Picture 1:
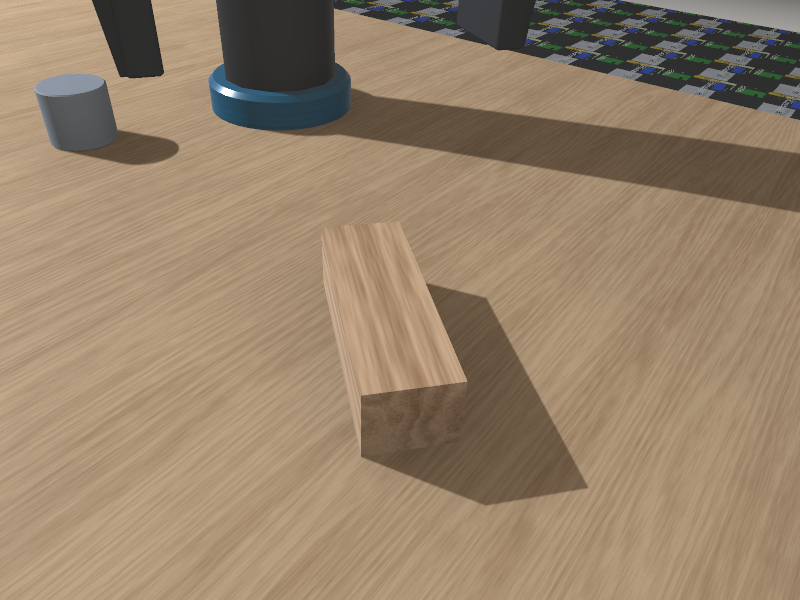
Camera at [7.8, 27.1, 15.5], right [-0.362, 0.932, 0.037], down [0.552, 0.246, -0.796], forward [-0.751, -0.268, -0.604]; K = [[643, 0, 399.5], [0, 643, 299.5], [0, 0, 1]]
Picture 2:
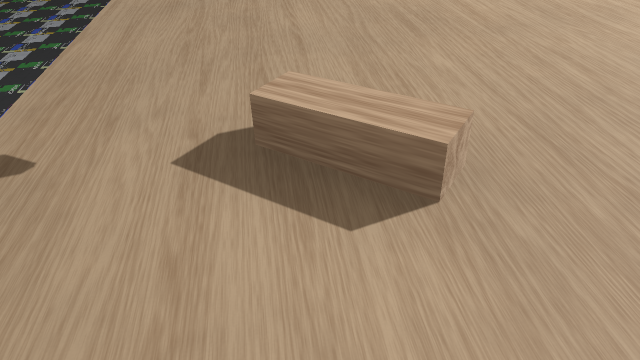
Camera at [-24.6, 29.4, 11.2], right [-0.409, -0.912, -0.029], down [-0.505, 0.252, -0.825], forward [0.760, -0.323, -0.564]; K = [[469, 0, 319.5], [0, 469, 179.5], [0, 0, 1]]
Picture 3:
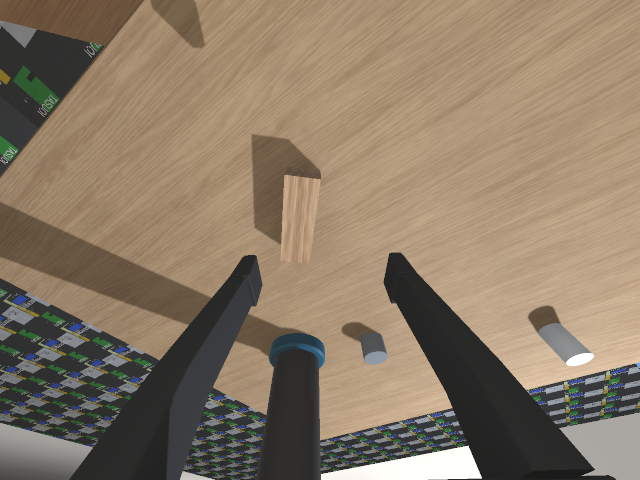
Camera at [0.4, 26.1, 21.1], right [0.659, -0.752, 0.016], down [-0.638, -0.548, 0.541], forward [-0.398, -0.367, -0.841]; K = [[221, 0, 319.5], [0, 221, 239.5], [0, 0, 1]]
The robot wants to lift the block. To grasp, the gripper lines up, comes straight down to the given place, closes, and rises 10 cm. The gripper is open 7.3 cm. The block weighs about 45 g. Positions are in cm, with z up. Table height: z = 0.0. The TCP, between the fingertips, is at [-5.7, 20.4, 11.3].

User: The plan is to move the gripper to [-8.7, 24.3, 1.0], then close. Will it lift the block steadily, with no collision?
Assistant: No.

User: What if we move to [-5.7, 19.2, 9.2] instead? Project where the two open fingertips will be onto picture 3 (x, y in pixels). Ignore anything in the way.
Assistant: [281, 259] and [388, 257]

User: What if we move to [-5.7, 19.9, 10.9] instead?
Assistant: [267, 270] and [388, 268]

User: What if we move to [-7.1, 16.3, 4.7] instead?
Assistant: [304, 254] and [383, 253]

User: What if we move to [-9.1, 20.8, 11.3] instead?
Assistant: [224, 298] and [340, 296]

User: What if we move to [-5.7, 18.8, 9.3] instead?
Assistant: [286, 263] and [393, 261]

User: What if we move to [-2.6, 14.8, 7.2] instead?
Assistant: [354, 248] and [448, 246]

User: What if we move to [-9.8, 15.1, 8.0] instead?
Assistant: [293, 303] and [377, 302]
